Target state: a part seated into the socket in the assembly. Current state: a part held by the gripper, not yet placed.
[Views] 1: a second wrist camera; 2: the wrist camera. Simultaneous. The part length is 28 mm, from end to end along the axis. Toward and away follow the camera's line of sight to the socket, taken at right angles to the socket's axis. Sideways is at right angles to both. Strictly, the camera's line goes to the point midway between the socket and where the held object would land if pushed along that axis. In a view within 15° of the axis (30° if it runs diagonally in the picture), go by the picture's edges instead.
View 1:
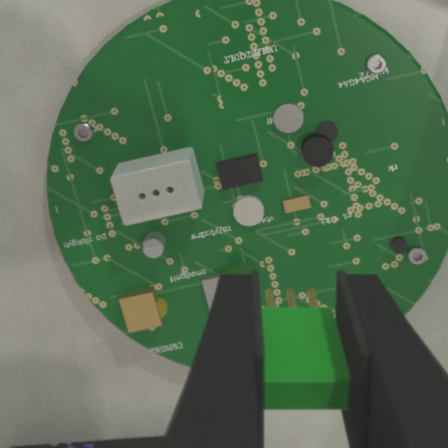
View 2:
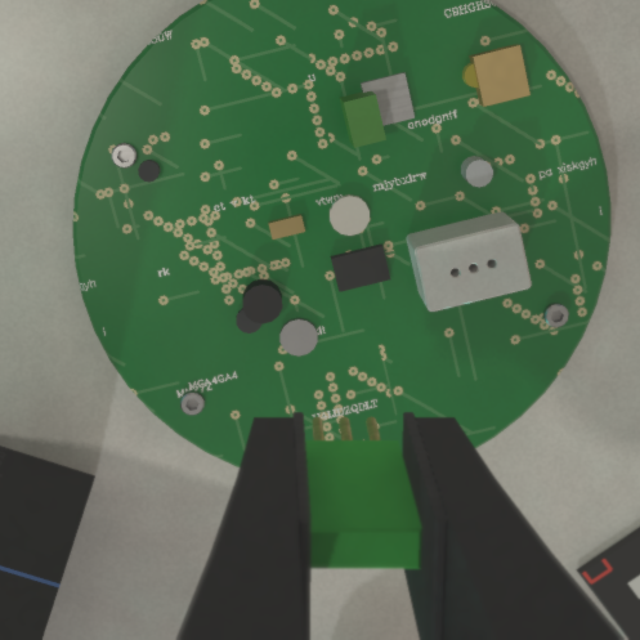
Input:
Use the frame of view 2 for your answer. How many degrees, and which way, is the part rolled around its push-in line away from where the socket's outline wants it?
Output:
14° clockwise.

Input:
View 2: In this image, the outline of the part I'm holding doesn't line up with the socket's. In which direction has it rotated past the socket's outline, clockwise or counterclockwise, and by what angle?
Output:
Clockwise, 14°.

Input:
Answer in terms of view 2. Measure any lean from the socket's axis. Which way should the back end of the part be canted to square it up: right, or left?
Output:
It should be canted right.

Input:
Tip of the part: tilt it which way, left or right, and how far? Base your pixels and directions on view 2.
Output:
2° to the left

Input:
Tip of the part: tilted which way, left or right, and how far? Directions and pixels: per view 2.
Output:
2° to the right

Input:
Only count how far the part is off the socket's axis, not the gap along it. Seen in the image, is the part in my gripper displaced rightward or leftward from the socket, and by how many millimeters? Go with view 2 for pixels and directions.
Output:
Leftward, 28.2 mm

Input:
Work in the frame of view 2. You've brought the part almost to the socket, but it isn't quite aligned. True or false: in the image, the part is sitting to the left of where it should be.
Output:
True
